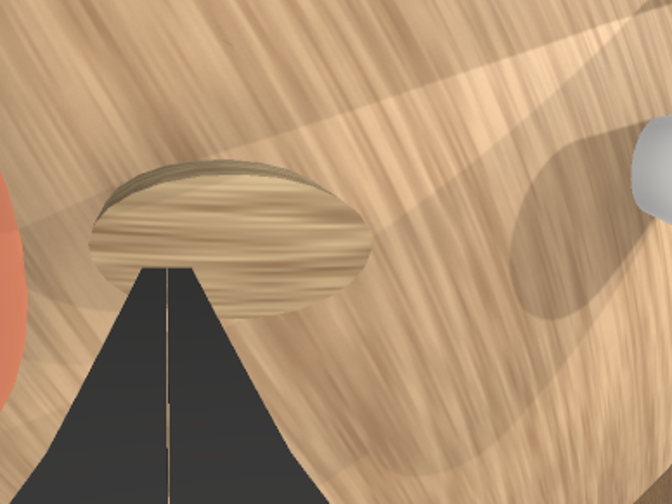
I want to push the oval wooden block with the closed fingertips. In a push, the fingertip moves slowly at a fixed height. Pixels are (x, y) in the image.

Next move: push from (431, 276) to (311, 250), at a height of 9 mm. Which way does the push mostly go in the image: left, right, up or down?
left

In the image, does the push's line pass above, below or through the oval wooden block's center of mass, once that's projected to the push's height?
Through it

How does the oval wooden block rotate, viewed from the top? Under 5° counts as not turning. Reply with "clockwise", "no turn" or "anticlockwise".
no turn
